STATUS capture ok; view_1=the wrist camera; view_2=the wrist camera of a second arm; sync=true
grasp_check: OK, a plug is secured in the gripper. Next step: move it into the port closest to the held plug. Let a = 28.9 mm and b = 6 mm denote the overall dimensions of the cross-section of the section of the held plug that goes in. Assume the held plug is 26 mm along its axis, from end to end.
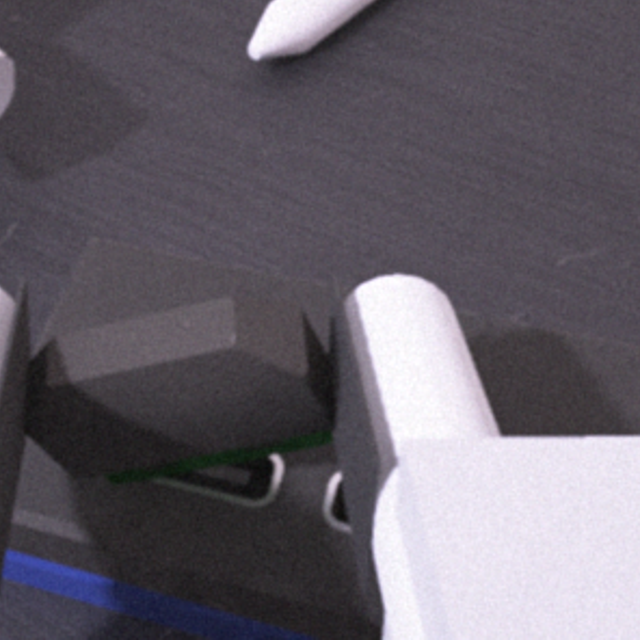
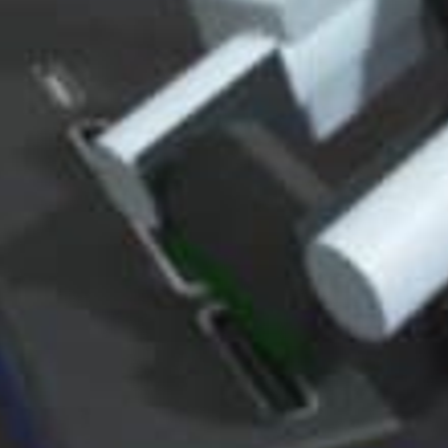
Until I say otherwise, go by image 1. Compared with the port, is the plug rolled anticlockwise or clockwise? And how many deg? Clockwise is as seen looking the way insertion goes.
19° anticlockwise
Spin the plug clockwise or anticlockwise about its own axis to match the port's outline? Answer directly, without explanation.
Clockwise
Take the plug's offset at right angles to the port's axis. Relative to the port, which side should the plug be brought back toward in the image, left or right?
Left
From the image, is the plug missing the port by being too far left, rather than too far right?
No
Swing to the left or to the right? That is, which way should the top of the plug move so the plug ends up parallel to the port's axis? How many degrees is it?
17° right
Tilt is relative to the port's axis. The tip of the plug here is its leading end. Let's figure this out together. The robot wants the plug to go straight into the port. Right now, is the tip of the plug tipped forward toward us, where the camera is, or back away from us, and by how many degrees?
Back away from us, 6 degrees.
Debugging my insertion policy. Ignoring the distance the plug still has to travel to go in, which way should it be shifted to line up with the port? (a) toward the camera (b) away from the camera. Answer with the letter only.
b
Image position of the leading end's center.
(218, 442)
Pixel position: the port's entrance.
(158, 452)
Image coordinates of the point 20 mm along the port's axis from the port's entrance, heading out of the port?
(143, 353)
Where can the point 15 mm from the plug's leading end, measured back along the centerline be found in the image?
(174, 387)
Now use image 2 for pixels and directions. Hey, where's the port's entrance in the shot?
(256, 357)
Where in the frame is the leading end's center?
(235, 300)
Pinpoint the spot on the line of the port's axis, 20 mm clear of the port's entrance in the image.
(255, 242)
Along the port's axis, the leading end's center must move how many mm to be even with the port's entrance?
5.5 mm
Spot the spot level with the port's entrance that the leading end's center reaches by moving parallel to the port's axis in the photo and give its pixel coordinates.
(236, 330)
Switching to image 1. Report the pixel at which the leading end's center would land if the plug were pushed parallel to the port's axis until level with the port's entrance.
(221, 468)
